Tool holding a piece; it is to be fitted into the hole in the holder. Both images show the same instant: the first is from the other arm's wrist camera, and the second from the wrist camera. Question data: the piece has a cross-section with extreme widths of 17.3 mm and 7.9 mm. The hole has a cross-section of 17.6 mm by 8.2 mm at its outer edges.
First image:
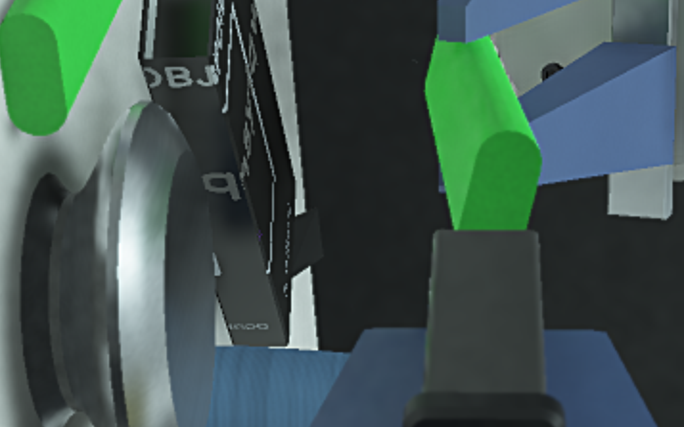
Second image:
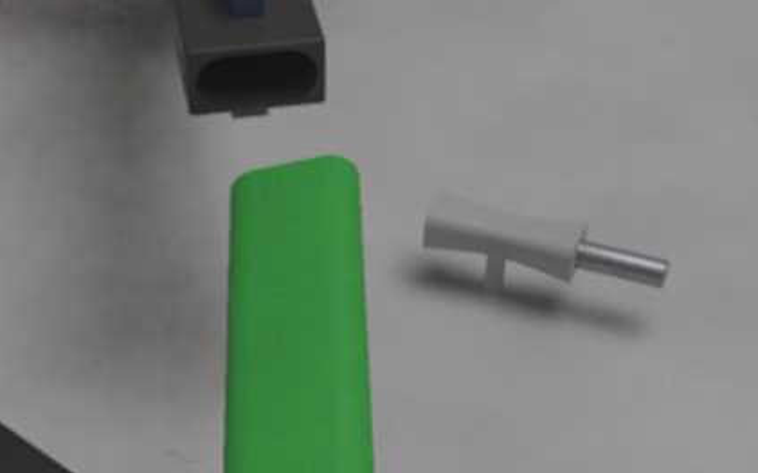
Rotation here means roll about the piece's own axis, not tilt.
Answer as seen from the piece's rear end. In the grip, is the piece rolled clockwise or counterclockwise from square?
Counterclockwise

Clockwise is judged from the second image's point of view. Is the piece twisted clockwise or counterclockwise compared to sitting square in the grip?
Counterclockwise

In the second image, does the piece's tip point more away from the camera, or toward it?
Away

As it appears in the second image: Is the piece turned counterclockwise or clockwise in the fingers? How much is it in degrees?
14 degrees counterclockwise
